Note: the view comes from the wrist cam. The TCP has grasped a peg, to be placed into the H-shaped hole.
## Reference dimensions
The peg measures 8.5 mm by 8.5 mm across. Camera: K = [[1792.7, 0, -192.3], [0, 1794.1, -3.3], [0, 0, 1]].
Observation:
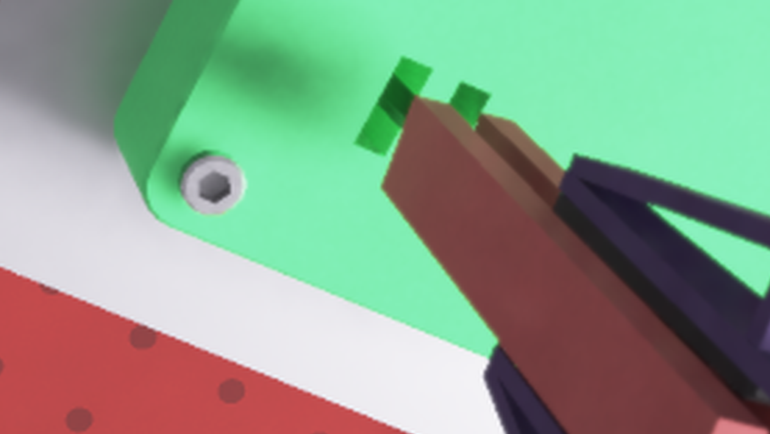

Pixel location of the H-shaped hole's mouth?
[422, 119]

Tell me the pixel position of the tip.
[445, 153]

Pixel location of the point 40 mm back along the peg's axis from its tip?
[662, 394]

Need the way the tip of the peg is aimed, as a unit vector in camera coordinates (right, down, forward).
[0.01, -0.29, 0.96]

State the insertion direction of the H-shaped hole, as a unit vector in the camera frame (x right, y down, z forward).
[0.00, -0.27, 0.96]

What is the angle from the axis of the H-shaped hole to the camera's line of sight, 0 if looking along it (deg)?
27 deg

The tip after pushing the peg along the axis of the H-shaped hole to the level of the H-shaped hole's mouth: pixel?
[421, 128]

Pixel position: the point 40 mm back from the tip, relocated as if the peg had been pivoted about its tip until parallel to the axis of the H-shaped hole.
[668, 385]

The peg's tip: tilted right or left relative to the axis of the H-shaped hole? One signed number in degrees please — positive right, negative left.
0

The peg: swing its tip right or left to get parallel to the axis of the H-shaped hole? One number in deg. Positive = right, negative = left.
0

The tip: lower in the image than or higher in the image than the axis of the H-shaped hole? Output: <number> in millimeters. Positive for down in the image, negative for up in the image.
0.8

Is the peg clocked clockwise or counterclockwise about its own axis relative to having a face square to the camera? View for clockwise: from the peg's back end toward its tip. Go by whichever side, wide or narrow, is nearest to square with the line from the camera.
counterclockwise

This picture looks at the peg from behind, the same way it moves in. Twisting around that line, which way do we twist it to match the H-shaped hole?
Clockwise.

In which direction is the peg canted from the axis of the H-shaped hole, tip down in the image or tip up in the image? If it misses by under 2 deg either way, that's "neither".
neither
